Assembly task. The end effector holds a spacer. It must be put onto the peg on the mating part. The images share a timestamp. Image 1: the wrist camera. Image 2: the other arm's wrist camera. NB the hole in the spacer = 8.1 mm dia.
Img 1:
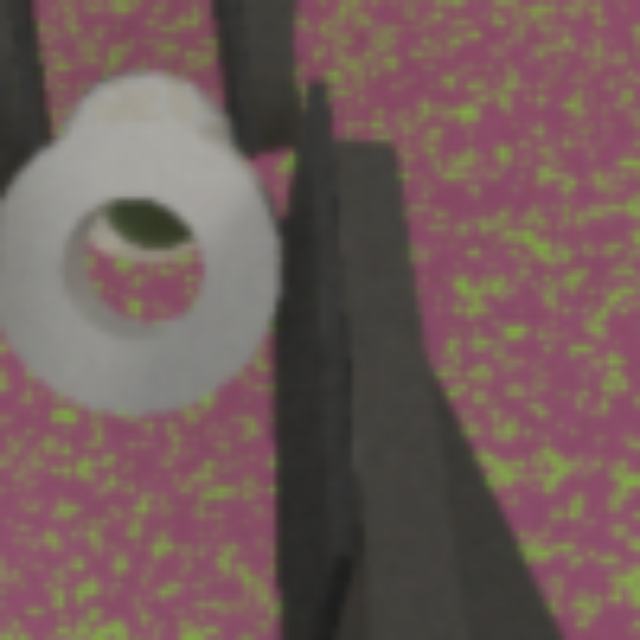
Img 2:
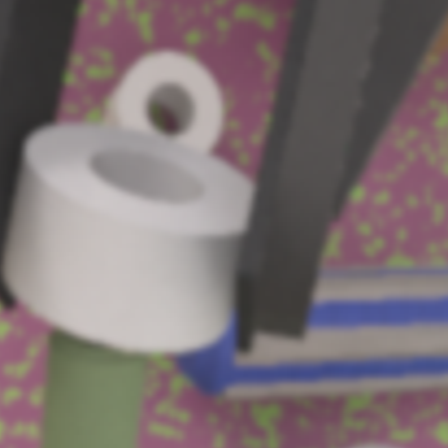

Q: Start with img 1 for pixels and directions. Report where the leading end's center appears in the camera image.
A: [150, 256]
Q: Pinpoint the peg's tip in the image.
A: [158, 194]
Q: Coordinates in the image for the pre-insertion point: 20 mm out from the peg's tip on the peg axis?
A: [169, 221]
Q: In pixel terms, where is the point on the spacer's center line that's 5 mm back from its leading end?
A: [140, 263]
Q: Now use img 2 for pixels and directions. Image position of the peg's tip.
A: [100, 331]
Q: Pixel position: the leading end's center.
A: [116, 293]
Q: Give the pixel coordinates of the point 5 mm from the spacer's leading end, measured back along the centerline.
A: [133, 226]
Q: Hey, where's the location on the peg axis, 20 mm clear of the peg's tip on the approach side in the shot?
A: [132, 18]
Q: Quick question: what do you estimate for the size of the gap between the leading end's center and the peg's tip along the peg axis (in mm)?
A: 1
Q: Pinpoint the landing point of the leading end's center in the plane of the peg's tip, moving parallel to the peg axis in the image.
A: [114, 310]
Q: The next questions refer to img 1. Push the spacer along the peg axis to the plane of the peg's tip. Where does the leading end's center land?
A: [150, 254]
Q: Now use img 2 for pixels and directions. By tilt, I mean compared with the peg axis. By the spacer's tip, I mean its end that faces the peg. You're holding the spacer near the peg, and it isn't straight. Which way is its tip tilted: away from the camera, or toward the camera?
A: away
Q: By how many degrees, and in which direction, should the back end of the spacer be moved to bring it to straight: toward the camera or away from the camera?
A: 2.2°, away from the camera
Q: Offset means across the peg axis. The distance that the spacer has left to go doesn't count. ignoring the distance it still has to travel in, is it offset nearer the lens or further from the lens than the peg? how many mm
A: further from the lens, 4 mm
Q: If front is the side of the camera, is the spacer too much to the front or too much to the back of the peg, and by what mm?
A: Too much to the back, 4 mm.
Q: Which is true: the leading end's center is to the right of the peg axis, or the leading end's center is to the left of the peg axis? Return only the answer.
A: right
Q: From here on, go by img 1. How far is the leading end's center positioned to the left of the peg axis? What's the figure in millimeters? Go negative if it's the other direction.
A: 1
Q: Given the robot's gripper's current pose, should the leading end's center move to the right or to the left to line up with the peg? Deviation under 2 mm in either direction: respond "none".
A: none
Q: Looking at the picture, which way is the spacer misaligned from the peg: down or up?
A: Down
